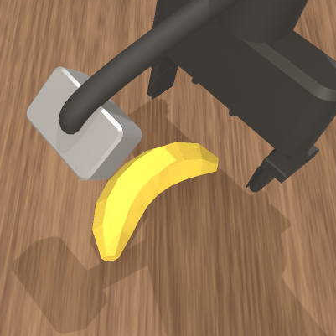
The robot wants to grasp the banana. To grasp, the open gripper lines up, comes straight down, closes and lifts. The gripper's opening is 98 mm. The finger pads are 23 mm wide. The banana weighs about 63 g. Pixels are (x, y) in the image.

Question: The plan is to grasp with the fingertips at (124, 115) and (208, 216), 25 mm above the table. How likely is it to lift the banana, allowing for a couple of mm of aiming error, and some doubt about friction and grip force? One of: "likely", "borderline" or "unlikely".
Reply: borderline
